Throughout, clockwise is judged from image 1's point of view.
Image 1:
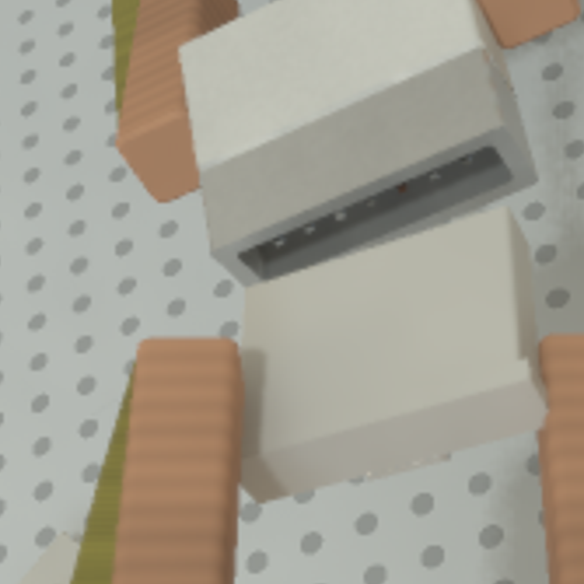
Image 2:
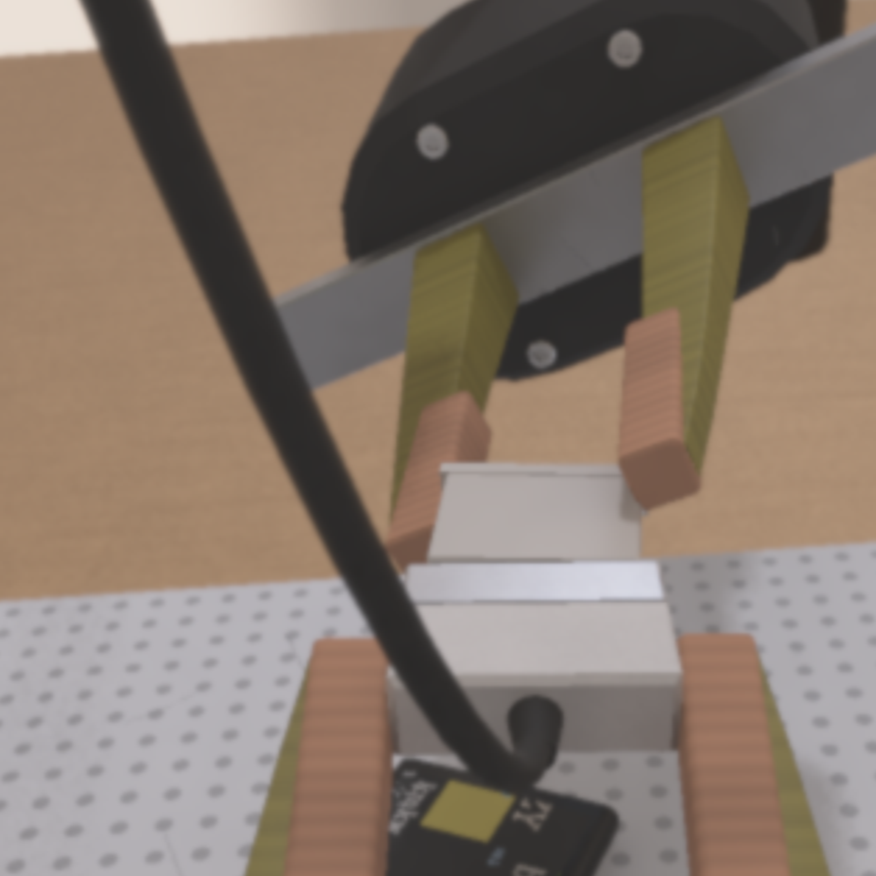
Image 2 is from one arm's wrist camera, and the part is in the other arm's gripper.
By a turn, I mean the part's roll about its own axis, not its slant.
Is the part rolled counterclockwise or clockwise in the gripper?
counterclockwise
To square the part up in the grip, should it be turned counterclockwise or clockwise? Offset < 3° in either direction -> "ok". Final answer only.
clockwise
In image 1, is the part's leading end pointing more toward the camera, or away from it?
away
